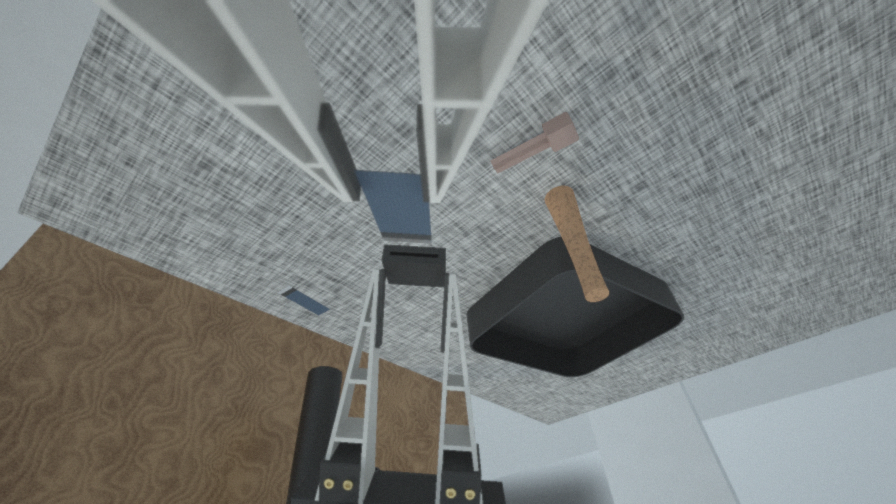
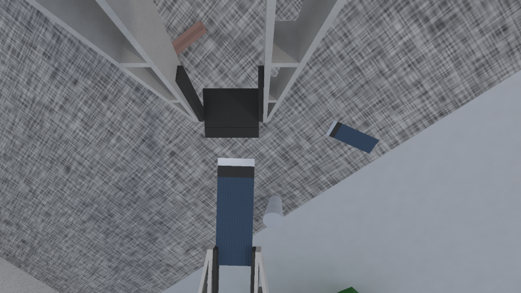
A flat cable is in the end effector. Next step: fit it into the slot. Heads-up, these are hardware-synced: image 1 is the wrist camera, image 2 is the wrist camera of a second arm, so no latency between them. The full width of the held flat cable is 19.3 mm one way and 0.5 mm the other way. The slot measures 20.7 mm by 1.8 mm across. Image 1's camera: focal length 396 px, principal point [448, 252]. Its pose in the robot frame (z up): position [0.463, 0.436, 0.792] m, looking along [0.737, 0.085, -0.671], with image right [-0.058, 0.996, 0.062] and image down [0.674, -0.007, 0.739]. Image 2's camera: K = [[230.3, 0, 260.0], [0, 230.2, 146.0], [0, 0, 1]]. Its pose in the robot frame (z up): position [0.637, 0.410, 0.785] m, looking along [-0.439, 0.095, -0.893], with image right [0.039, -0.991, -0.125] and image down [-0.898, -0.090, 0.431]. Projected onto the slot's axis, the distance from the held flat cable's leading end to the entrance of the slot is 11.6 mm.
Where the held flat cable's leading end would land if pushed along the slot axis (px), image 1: [410, 255]
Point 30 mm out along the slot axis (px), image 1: [408, 214]
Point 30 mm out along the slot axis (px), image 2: [234, 190]
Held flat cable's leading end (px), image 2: [236, 158]

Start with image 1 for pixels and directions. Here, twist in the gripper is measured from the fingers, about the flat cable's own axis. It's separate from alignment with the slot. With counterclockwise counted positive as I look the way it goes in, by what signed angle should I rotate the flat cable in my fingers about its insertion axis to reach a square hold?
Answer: 3.3°

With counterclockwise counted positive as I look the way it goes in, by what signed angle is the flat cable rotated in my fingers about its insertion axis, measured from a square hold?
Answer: -3.3°

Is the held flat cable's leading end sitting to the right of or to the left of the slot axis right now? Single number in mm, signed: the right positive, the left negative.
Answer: -1.7

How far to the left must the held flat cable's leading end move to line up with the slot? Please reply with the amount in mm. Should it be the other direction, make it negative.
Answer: -1.7

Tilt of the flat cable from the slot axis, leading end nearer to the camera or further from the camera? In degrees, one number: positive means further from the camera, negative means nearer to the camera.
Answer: 11.9
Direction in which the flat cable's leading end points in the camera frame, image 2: [0.03, -1.00, -0.01]
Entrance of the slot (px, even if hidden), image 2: [232, 136]
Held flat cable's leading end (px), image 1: [407, 241]
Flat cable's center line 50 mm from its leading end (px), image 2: [233, 252]
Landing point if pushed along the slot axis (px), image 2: [235, 136]
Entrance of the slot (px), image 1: [413, 254]
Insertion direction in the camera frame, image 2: [0.00, -0.98, -0.22]
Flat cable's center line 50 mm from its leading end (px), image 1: [393, 184]

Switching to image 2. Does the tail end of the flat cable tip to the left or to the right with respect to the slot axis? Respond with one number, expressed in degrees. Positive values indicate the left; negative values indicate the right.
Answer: 3.0

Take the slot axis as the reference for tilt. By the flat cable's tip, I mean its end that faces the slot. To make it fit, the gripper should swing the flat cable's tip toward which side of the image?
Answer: Left
